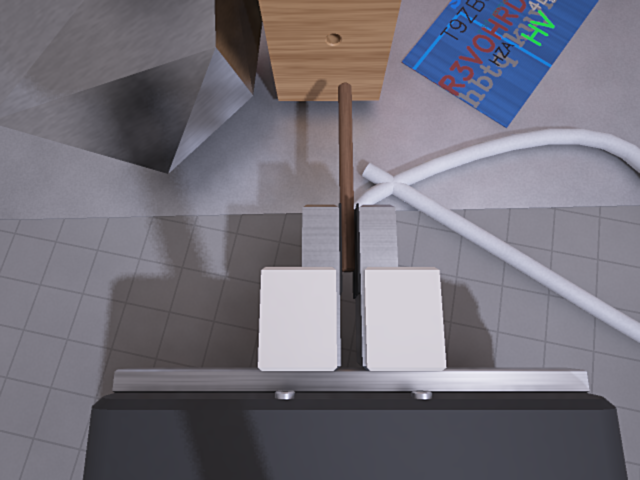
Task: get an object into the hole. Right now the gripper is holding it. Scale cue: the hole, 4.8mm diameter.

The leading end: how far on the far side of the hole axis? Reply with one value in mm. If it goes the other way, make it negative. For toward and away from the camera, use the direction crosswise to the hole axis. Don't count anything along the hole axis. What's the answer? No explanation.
6
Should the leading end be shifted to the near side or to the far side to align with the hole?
near side
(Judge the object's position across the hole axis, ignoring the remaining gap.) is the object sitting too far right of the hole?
yes
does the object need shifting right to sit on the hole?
no
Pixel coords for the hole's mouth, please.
(333, 39)
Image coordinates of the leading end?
(344, 85)
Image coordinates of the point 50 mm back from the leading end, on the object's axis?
(347, 228)
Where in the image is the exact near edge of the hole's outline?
(333, 34)
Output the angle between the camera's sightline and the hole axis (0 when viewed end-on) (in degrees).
50°
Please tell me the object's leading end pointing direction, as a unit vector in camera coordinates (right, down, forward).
[0.00, -0.97, 0.24]
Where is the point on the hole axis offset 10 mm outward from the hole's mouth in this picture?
(333, 66)
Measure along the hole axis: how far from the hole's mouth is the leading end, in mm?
13 mm
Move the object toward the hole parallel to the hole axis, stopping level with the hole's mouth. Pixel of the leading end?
(344, 51)
